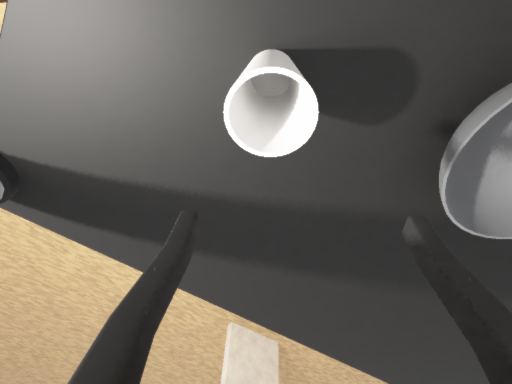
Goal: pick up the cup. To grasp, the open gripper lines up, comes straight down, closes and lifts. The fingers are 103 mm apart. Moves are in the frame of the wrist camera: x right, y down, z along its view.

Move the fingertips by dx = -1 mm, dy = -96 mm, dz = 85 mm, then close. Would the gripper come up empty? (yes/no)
no
